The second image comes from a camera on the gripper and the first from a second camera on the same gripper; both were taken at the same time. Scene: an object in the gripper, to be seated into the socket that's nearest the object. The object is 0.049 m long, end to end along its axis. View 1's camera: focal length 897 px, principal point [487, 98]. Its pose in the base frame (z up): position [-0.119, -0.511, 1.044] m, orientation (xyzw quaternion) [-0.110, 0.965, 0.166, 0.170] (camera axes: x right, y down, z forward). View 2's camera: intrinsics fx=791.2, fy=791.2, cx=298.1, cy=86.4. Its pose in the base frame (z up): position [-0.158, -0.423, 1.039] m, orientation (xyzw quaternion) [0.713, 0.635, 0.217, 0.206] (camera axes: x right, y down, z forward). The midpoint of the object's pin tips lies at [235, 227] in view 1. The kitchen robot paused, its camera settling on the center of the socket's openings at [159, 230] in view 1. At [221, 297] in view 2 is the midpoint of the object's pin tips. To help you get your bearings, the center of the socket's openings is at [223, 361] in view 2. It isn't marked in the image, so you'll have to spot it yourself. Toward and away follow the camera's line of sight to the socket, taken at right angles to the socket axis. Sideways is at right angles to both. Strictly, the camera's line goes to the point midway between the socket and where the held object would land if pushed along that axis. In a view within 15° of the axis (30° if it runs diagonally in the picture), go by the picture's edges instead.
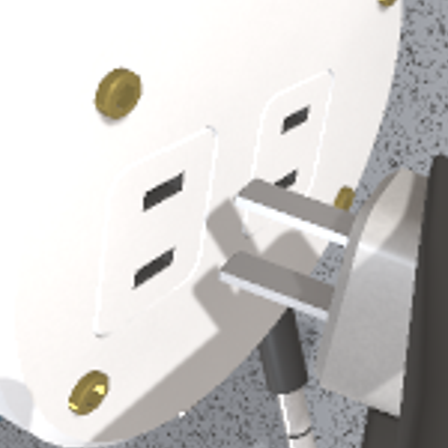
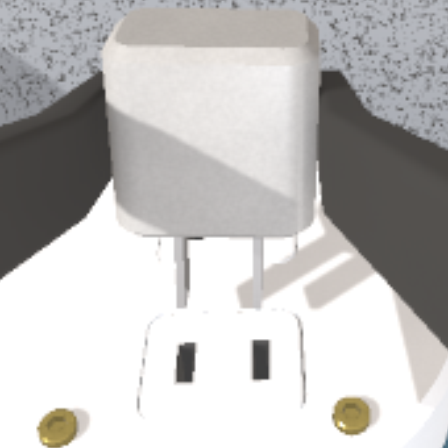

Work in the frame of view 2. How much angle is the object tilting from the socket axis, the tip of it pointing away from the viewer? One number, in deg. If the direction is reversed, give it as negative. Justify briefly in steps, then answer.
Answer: If it were straight, the object would be seen about 41° from end-on
It's seen about 50° from end-on
Its rear end leans 50 - 41 = 9° away from the viewer, so its tip points toward the viewer
So: -9
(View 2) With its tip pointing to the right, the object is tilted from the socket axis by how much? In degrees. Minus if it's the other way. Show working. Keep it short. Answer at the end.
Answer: Tip at [221, 297]
30 mm back along its center line: [217, 144]
If it were straight, that would be at [209, 163]
The difference has a component of 9.5 px to the right
At about 6.6 px/mm, that's 9.5 / 6.6 = 1.4 mm
Its rear end leans asin(1.4 / 30) = 3° that way, so its tip points to the left
So: -3
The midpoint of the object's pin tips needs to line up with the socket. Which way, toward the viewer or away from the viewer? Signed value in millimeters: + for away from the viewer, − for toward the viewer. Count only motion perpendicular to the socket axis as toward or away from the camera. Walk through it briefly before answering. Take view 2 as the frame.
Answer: View 2: tip at [221, 297], socket at [223, 361]
View 1: tip at [235, 227], socket at [159, 230]
Let g be the gap along the axis, d the offset away from view 2's camera, and s the offset to the right in view 2
s ≈ 0.5 mm
In view 2 it looks 10.3 mm out along the axis: 0.59 g + 0.8 d = 10.3
In view 1 it looks 9.0 mm out along the axis: 0.87 g + 0.34 d + 0.36 s = 9.0
Solving: g = 7.2 mm, d = 7.6 mm
So: -7.6
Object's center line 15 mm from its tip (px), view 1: [331, 263]
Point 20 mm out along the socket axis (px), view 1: [279, 289]
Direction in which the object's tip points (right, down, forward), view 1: [-0.94, -0.33, 0.09]
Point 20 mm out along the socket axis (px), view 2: [216, 280]
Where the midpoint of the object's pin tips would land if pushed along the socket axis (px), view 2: [223, 325]
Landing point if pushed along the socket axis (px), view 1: [194, 208]
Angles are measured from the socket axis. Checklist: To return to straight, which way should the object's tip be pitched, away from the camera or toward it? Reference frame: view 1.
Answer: The tip should be pitched 9° away from the camera.
